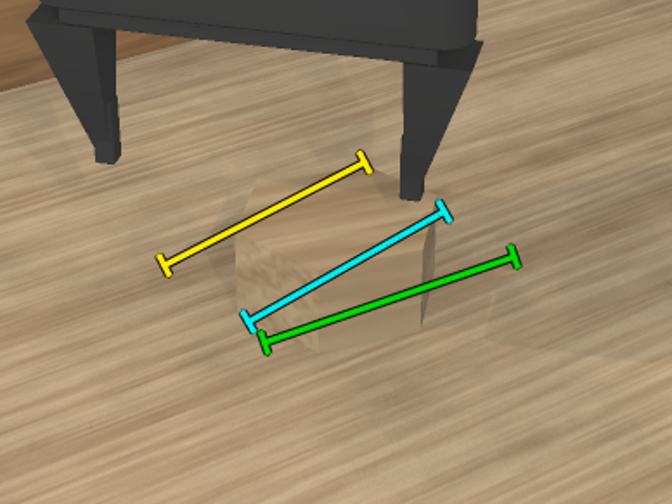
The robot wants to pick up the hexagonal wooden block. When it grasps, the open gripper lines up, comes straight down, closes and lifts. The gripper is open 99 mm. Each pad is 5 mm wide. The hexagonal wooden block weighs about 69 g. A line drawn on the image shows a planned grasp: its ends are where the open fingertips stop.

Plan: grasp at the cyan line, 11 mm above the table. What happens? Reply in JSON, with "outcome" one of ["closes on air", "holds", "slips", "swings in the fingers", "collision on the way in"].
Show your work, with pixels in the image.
Open fingertips: (248, 321) and (444, 211)
Way in: clear.
The fingers overlap it by 22 mm from their tips.
Width at the pads: 63 mm
Once gripped, the pads press on it head-on.
Weight: about 69 g
Center of mass: (337, 253), 2 mm horizontally from the middle of where it's gripped
The pads can hold that.
Answer: {"outcome": "holds"}
